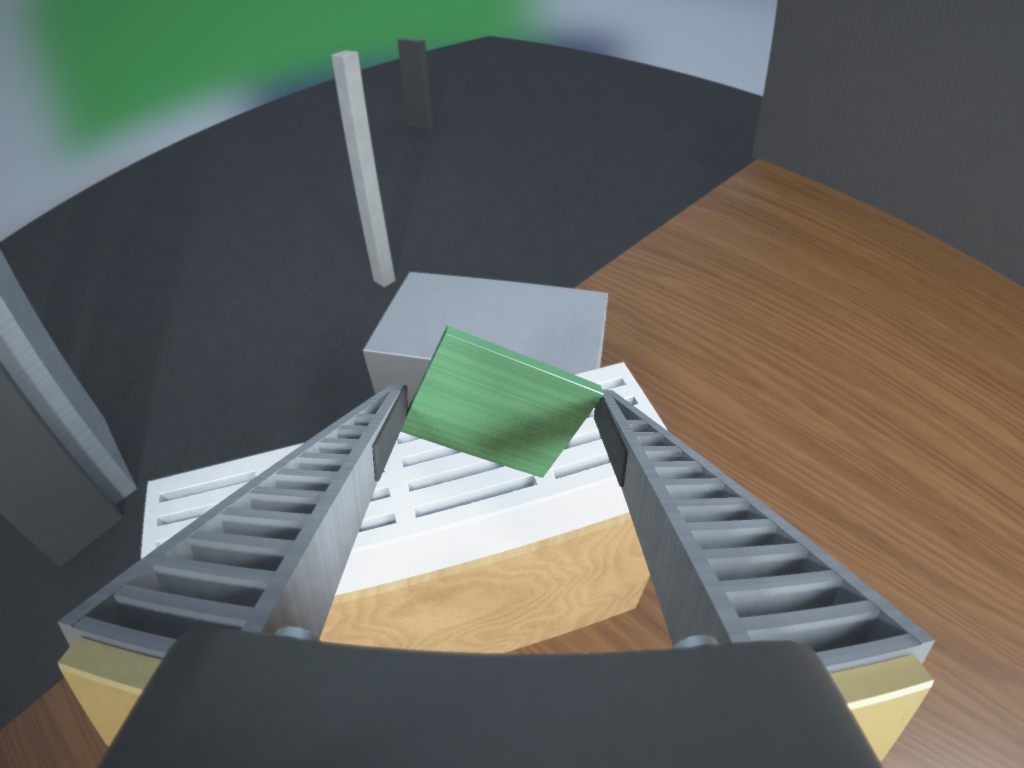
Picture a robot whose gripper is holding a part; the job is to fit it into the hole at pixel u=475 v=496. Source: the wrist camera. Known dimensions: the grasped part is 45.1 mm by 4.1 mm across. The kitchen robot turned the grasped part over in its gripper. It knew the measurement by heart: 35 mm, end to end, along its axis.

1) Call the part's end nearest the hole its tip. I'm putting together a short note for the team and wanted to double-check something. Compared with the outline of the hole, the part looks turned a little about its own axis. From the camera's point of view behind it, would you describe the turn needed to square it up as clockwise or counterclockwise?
Counterclockwise

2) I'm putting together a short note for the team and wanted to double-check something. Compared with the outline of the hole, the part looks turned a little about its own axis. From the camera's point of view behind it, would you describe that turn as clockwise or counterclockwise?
Clockwise

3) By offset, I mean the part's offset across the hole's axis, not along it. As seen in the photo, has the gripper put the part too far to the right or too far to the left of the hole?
It has put it too far to the right.

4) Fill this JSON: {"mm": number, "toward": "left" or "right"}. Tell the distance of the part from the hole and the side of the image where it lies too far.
{"mm": 1.4, "toward": "right"}

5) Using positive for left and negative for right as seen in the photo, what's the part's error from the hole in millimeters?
-1.4 mm

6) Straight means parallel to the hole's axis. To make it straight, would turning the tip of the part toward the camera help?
No

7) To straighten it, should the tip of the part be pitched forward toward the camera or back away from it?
The tip should be pitched back away from the camera.

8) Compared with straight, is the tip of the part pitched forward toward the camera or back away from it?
The tip is pitched forward toward the camera.

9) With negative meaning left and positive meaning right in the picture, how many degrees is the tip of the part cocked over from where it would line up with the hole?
-28°

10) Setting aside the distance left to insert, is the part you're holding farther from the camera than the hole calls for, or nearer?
Nearer

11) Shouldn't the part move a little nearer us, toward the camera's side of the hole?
No
